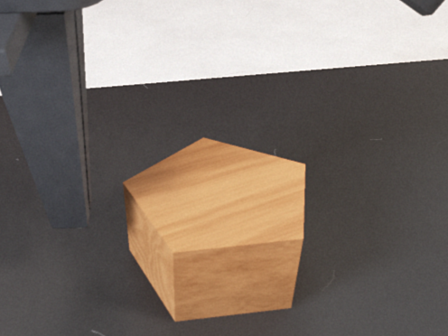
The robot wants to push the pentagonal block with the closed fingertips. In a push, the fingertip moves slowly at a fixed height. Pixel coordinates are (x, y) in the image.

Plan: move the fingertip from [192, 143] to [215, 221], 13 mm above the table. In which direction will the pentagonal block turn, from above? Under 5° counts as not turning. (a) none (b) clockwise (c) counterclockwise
a
